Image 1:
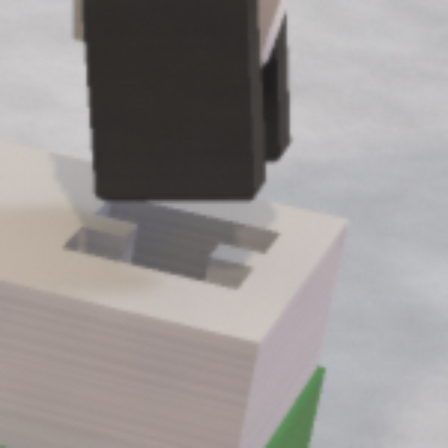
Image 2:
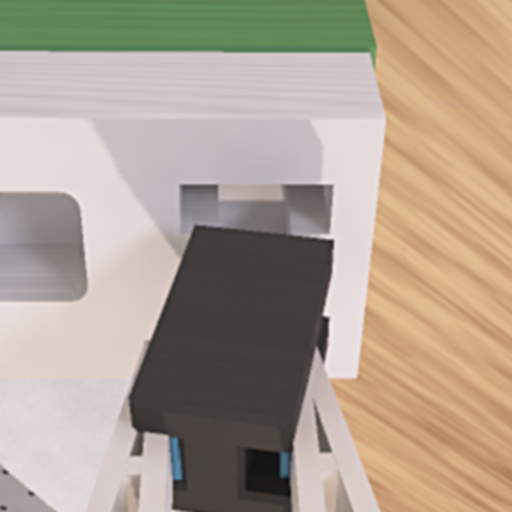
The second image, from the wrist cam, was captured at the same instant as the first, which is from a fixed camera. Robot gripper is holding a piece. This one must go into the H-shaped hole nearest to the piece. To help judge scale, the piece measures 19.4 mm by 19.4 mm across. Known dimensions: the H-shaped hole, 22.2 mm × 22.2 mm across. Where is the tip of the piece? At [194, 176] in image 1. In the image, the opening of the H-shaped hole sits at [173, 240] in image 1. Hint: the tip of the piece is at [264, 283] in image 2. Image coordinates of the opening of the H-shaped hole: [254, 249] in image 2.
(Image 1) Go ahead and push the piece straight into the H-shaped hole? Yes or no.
No. Swing the piece's back end 13° right, pivoting on its leading end. Shift the piece 1.2 mm left. Then slide it straight in.
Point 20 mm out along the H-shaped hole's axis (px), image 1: [201, 83]
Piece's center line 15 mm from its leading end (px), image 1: [188, 55]
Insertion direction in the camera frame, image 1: [-0.09, 0.85, 0.52]
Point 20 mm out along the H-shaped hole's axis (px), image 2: [258, 332]
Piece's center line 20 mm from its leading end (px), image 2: [237, 378]
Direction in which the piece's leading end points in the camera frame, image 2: [0.20, -0.69, 0.70]
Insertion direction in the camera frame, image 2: [-0.02, -0.67, 0.75]
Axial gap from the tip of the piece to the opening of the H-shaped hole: 8.7 mm
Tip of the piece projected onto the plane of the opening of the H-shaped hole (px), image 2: [262, 249]
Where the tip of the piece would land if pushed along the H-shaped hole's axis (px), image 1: [182, 242]
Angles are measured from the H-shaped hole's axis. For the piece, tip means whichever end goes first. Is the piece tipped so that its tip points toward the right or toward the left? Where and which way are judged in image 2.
Its tip points toward the right.
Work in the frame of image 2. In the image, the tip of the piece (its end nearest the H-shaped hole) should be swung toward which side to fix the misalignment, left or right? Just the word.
left
